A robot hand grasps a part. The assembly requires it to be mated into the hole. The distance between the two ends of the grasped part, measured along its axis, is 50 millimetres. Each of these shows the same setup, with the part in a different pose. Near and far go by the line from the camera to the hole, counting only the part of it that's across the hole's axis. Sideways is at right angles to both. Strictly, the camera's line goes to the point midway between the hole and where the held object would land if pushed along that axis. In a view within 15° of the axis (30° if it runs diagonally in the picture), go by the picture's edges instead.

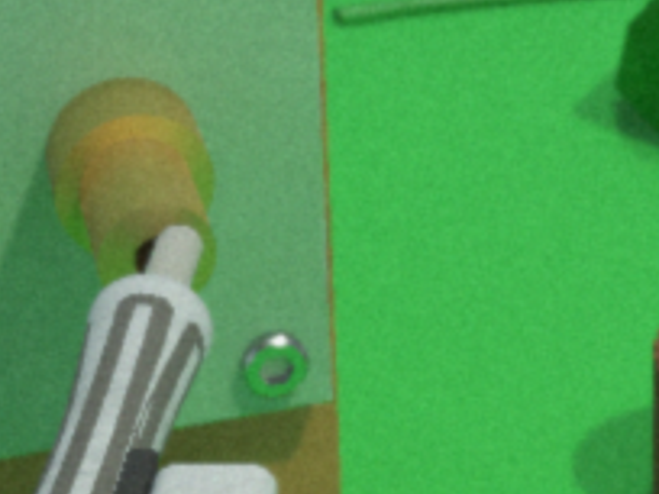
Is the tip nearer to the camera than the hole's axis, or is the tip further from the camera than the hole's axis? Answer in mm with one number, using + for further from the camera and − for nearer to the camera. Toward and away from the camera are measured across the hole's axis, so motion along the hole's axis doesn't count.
-0.8
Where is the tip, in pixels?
(180, 244)
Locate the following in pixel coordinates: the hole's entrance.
(157, 258)

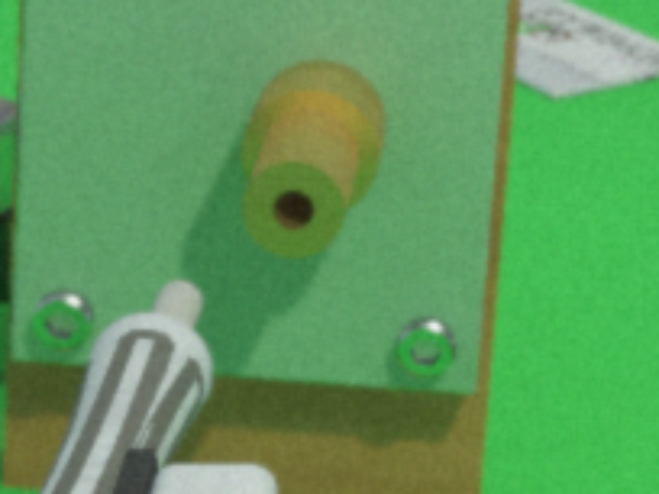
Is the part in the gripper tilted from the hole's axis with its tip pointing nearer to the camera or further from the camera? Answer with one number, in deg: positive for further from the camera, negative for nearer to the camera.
1.4
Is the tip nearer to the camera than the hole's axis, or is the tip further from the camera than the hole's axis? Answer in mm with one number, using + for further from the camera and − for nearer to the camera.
-0.5
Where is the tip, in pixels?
(180, 301)
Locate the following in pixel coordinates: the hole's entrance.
(293, 210)

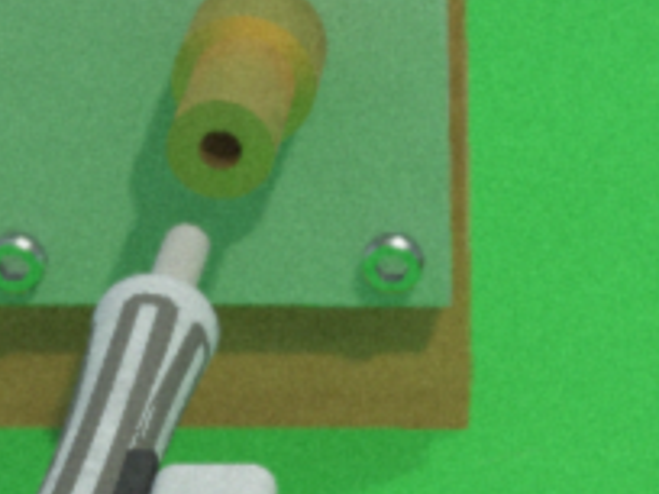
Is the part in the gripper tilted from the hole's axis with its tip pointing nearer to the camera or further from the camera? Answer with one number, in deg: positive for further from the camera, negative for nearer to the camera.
-0.2
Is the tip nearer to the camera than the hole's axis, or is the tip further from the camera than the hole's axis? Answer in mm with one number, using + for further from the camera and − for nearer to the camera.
0.0
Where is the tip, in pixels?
(187, 244)
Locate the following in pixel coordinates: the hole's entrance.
(220, 150)

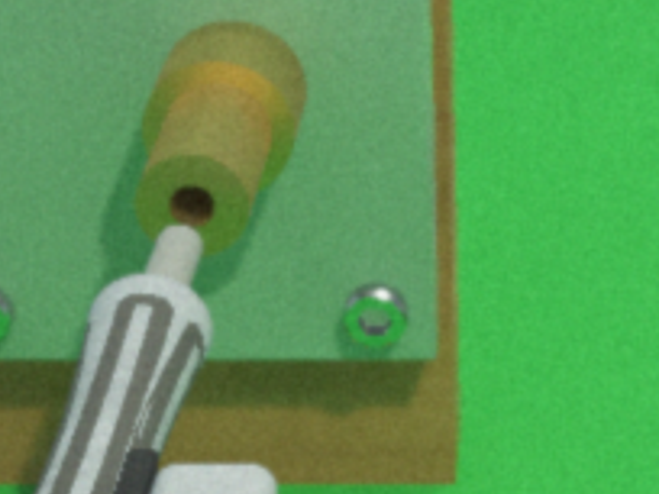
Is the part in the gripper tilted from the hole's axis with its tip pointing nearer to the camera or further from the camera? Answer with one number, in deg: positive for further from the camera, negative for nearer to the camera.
0.2
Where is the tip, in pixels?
(180, 244)
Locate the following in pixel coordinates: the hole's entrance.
(192, 206)

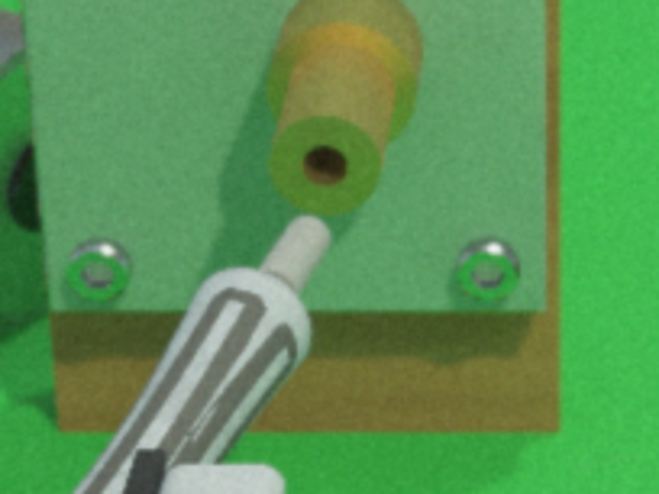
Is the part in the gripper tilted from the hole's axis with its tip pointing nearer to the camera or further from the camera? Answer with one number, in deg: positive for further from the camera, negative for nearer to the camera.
-3.1
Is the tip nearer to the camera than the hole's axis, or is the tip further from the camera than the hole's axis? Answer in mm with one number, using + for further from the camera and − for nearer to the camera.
0.0
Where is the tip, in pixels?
(309, 235)
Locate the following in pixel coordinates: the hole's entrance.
(325, 165)

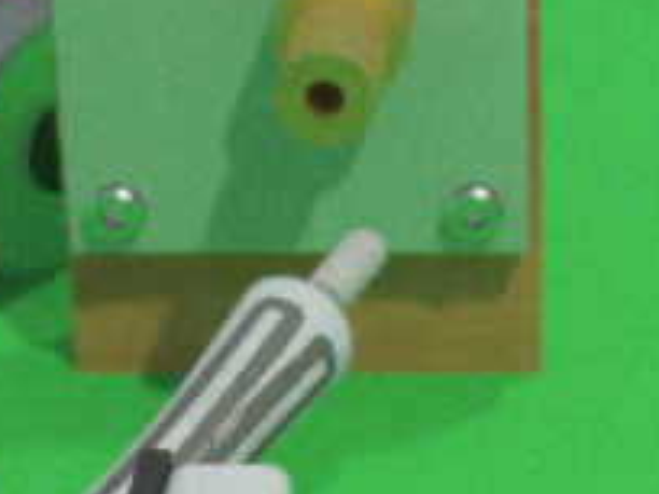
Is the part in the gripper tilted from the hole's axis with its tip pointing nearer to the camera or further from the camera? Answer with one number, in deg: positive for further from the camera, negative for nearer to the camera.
-5.7
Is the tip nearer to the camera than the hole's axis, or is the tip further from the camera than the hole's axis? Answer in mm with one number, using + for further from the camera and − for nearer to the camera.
-3.1
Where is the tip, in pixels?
(366, 248)
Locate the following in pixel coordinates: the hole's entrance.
(324, 99)

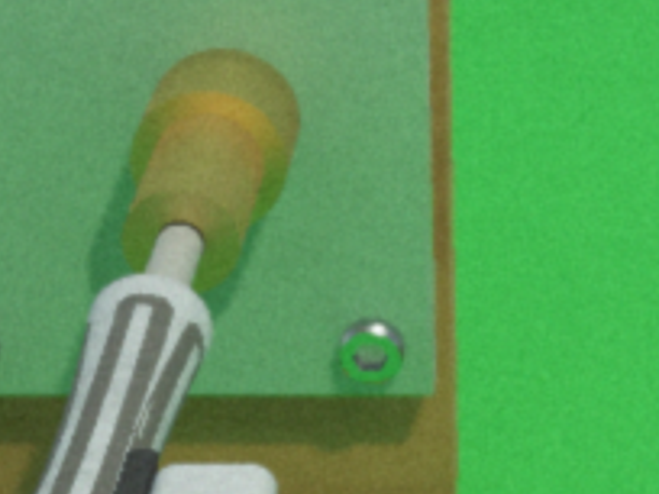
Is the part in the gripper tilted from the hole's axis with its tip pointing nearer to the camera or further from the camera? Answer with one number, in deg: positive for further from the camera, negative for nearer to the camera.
0.0
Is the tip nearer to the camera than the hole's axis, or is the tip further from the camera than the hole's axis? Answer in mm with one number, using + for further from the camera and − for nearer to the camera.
0.0
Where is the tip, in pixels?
(180, 244)
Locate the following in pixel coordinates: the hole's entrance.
(180, 242)

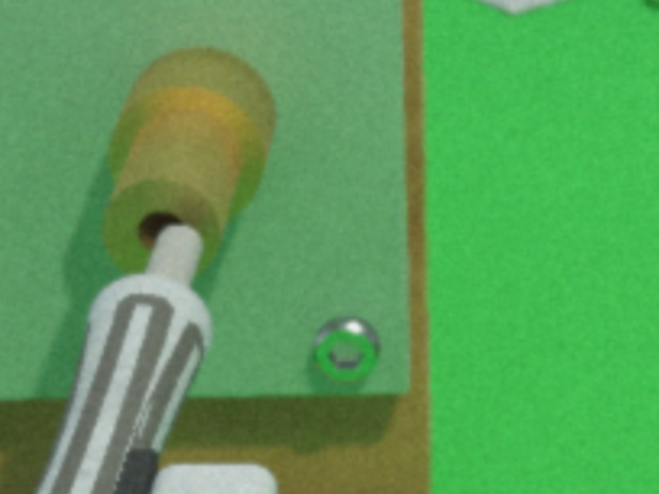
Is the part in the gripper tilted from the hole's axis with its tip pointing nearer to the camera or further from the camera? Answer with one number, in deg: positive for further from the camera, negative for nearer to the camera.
-2.0
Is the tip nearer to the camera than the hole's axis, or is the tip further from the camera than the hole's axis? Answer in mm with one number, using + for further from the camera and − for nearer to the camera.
-0.6
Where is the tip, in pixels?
(180, 244)
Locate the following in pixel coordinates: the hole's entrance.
(161, 232)
